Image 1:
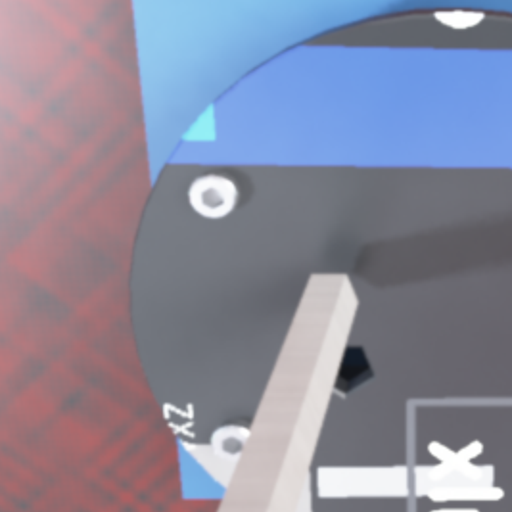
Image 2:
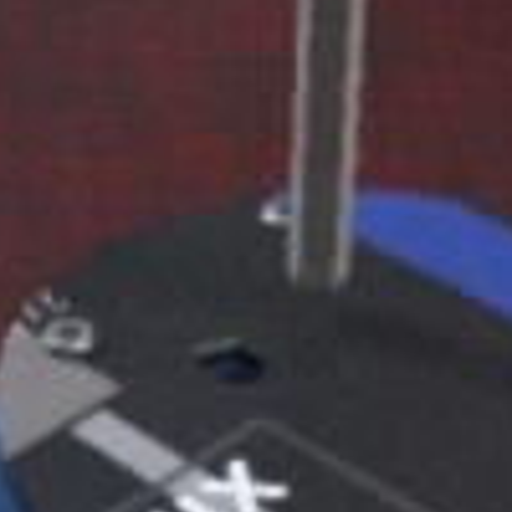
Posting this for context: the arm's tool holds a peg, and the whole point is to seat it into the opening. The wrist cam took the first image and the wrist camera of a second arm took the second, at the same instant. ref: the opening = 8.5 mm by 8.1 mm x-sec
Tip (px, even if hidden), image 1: (330, 292)
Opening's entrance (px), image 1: (343, 369)
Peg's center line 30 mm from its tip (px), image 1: (268, 468)
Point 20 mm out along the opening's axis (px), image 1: (315, 477)
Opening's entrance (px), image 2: (232, 362)
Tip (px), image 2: (317, 278)
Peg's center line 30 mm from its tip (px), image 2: (328, 59)
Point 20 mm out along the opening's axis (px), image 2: (242, 218)
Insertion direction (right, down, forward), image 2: [-0.06, 0.83, 0.55]
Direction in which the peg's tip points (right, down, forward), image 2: [-0.02, 0.83, 0.56]
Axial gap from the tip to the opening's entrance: 4.4 mm
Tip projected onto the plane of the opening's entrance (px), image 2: (314, 308)
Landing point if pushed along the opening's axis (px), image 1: (336, 273)
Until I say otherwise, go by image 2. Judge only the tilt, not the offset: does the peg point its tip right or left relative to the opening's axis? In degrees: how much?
Right, 2 degrees
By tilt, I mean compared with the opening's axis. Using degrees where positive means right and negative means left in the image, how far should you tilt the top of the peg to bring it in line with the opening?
2°
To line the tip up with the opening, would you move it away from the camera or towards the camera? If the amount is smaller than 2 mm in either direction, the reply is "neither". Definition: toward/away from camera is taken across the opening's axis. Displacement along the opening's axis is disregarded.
Towards
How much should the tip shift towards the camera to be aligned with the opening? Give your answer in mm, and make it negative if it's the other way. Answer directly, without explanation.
12.6
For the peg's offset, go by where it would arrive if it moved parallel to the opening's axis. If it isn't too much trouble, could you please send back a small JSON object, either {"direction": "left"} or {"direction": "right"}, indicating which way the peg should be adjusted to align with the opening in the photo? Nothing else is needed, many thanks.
{"direction": "left"}
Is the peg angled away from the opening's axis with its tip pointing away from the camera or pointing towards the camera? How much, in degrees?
Away, 1 degree
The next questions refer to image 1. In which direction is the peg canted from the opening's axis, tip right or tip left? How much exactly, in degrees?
Right, 1 degree
